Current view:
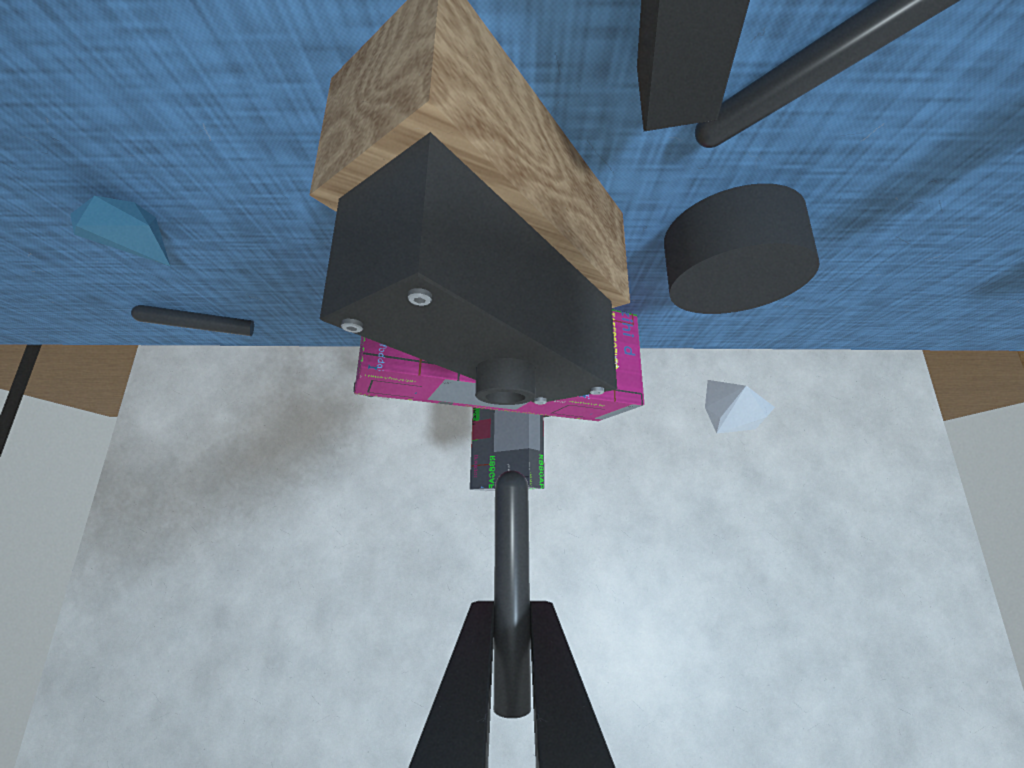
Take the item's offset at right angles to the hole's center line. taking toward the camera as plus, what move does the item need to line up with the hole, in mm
+9 mm

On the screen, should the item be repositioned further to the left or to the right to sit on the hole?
It should be repositioned further to the left.

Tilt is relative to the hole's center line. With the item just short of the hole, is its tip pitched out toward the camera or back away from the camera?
Out toward the camera

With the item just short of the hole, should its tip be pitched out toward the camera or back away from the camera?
Back away from the camera

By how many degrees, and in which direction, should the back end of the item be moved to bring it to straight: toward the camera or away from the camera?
3°, toward the camera
